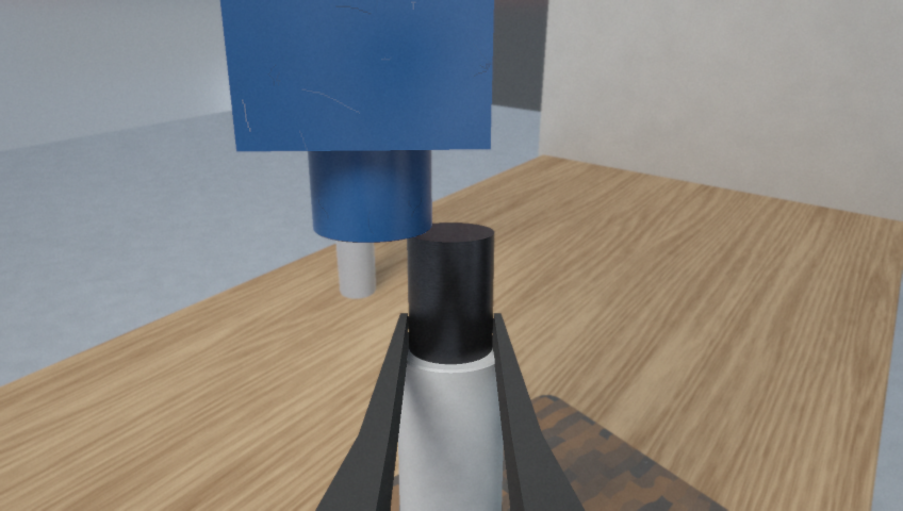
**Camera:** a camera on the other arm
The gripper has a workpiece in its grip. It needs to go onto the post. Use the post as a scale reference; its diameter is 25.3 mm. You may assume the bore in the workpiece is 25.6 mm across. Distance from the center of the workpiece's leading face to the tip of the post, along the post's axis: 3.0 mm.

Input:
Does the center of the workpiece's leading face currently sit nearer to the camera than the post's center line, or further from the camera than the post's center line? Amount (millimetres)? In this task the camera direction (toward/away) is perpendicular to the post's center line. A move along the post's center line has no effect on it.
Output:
Nearer, 5.3 mm
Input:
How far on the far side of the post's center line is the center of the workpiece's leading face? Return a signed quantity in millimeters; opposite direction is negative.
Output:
-5.3
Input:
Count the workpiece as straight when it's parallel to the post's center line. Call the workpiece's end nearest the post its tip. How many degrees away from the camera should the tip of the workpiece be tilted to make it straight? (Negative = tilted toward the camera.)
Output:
-3°
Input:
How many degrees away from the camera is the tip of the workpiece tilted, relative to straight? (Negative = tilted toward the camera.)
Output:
3°
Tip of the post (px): (450, 231)
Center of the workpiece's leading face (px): (373, 226)
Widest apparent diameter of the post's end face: 88 px
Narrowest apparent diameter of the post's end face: 20 px
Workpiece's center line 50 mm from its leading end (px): (365, 32)
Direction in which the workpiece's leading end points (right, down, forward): [0.00, 0.95, 0.31]
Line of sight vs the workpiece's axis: 75°
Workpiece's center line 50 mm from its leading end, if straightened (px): (366, 33)
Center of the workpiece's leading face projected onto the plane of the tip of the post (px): (373, 236)
